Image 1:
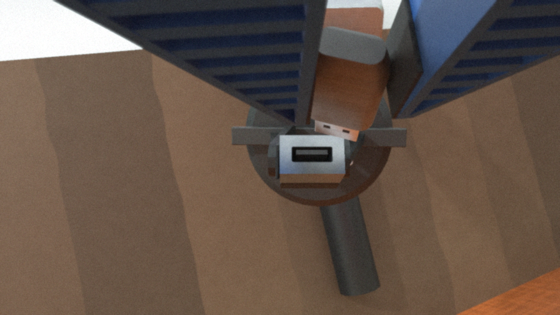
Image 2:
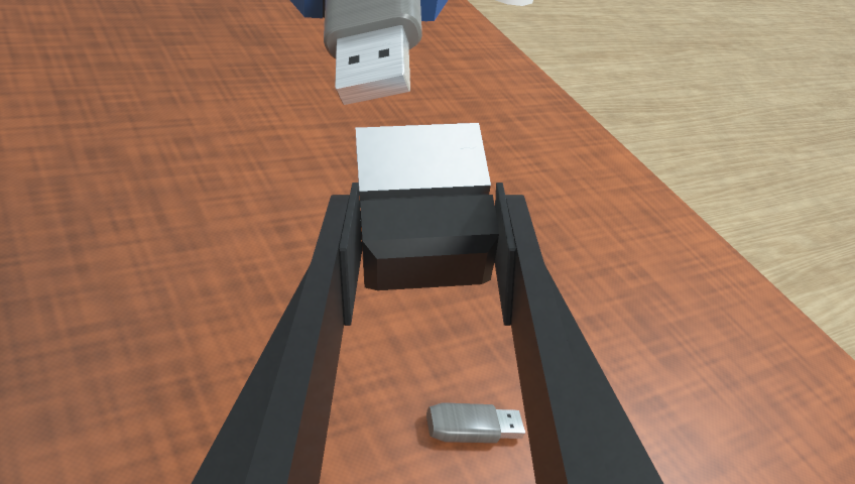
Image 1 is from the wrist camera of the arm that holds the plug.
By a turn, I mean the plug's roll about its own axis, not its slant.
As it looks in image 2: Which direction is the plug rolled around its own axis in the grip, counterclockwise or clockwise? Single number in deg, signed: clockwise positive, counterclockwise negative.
-21
